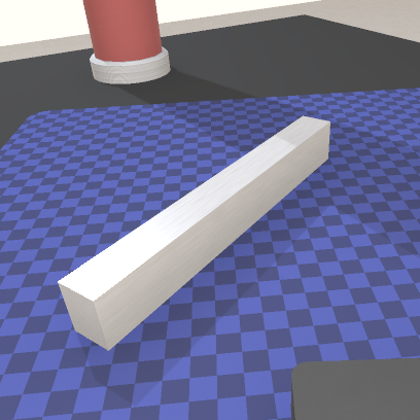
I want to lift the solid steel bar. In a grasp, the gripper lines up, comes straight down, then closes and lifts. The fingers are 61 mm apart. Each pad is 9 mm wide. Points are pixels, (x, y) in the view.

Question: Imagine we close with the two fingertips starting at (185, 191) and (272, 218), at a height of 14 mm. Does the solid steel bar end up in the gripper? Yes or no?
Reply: Yes
